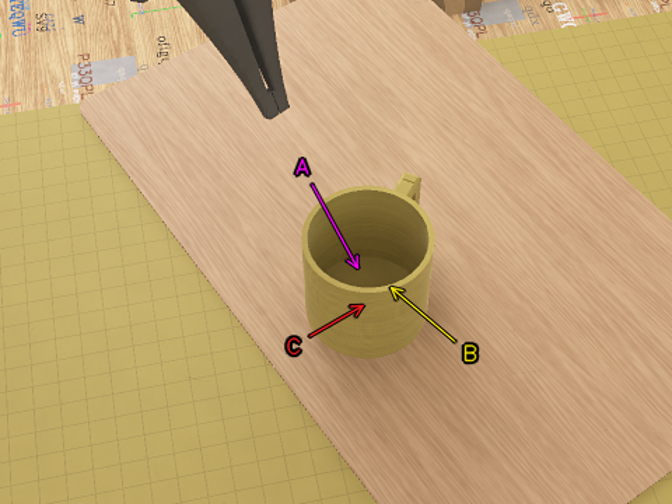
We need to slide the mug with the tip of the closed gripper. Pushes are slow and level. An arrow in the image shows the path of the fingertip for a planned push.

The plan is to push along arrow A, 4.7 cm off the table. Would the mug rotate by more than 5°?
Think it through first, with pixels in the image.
The push goes from (312, 184) to (357, 267).
In the image, it goes mostly down.
The center of mass is at (371, 272). Projected to the push's height, it's at (371, 257).
The push's line passes left of the center of mass.
Pushing down, left of the center of mass, turns it counterclockwise.
Answer: Yes.
